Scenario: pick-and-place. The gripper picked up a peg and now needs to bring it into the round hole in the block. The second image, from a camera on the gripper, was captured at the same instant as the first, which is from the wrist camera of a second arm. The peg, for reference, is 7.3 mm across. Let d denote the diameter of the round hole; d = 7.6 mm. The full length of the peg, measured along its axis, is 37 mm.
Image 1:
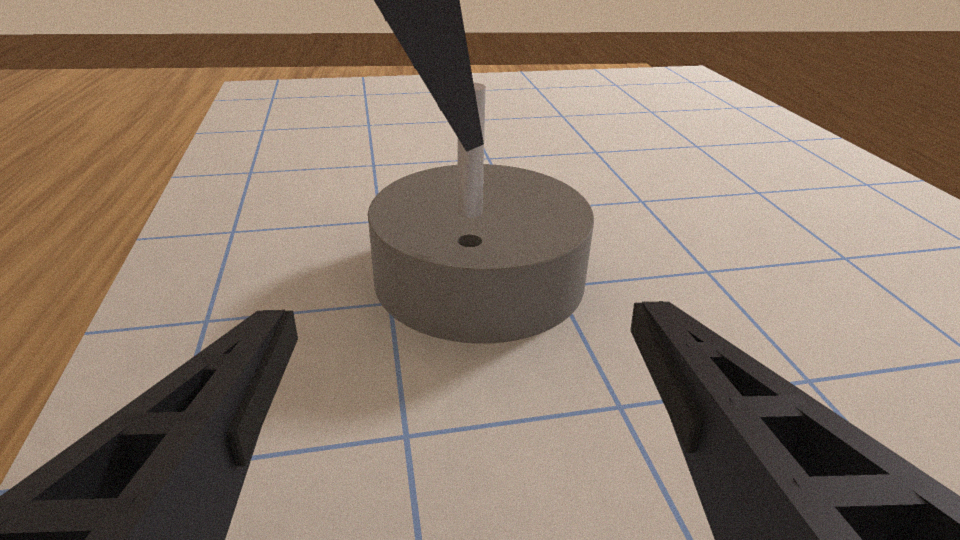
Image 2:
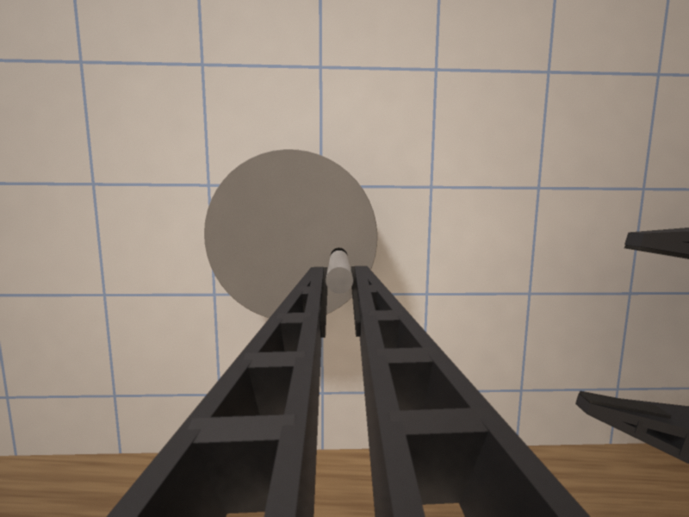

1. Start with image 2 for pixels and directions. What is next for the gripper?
It's lined up and straight, so push it straight in.

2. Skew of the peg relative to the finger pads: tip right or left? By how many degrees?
0°
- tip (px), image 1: (470, 211)
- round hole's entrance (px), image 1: (469, 240)
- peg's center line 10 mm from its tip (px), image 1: (470, 180)
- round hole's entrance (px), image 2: (338, 256)
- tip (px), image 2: (339, 259)
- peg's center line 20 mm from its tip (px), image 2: (339, 268)
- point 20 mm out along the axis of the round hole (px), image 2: (339, 263)
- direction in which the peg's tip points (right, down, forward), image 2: [-0.03, -0.12, 0.99]
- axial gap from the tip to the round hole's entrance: 9.9 mm
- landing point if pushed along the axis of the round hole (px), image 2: (338, 256)
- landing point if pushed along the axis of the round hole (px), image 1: (469, 240)
